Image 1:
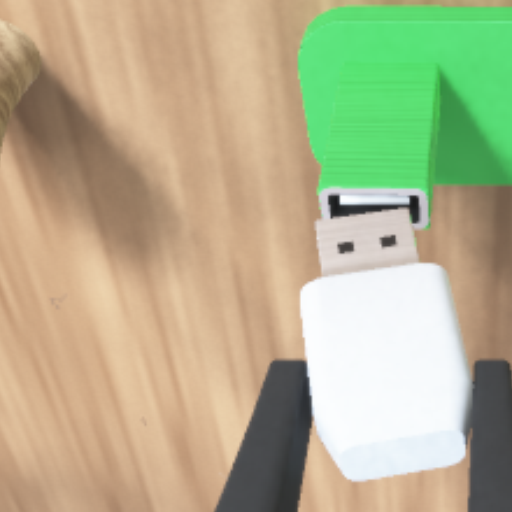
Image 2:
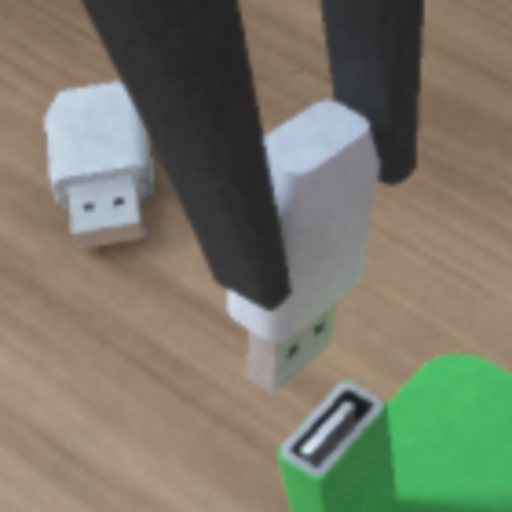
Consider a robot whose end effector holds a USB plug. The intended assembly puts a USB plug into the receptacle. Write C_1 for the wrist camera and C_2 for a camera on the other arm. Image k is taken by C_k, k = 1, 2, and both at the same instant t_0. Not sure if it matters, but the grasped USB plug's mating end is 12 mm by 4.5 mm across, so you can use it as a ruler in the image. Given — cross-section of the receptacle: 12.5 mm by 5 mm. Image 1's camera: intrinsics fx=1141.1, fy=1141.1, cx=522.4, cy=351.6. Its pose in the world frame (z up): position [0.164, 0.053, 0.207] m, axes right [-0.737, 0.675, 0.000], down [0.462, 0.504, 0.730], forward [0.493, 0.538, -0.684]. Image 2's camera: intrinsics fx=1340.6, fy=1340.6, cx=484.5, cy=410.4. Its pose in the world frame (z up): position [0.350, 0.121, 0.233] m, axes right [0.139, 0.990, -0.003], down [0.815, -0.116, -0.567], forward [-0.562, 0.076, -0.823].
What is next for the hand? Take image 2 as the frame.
Tilt the USB plug's rear end 12° left and 5° closer to the camera, pivoting on its leading end. Move the USB plug 4 mm right and 4 mm closer to the camera. Then guide it straight in.

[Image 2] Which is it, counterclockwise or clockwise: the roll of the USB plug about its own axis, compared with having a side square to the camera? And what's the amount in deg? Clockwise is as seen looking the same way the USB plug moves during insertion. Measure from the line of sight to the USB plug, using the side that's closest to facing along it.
Clockwise, 35°

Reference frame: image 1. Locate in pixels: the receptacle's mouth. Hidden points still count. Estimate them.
(374, 208)

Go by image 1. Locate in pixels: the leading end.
(363, 225)

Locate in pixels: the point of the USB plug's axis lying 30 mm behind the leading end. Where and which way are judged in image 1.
(395, 411)

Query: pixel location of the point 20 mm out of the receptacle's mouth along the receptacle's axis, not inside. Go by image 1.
(360, 310)

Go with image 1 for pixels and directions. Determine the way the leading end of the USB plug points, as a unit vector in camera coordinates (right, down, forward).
[-0.21, -0.77, 0.61]

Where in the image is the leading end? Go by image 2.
(289, 361)

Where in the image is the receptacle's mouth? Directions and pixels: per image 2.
(332, 427)

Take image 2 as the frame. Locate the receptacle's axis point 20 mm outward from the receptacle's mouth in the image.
(316, 336)

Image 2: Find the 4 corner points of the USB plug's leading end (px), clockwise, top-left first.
(245, 377), (304, 328), (331, 345), (272, 395)

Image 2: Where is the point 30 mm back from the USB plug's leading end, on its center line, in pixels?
(308, 179)

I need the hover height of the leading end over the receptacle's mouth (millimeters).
10 mm

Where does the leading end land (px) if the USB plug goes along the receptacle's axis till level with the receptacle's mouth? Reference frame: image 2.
(298, 407)

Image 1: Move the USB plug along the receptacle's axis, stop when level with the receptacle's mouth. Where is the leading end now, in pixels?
(370, 175)
